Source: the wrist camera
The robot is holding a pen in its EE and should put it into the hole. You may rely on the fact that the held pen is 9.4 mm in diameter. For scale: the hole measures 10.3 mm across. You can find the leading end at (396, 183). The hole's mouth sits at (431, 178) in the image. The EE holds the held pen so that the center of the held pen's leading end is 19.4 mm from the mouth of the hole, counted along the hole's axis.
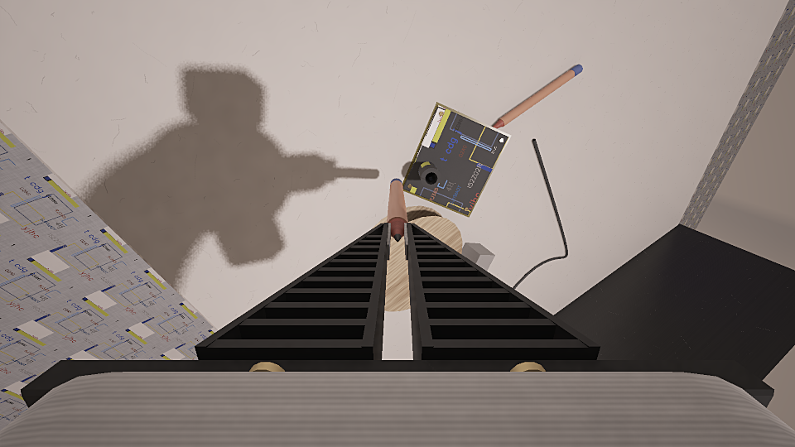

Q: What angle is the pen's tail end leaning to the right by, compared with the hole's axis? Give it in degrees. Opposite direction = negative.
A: 1
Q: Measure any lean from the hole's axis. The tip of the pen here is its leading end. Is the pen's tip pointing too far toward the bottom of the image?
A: Yes
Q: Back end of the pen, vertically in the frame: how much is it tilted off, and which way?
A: 3°, up
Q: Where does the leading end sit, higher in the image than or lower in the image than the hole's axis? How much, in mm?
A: lower, 0.6 mm
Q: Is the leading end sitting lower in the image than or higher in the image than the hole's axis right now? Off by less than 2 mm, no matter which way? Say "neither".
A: neither
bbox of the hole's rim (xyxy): [425, 172, 437, 184]
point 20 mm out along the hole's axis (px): (433, 183)
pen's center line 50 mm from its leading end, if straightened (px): (395, 200)
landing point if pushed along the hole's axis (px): (396, 179)
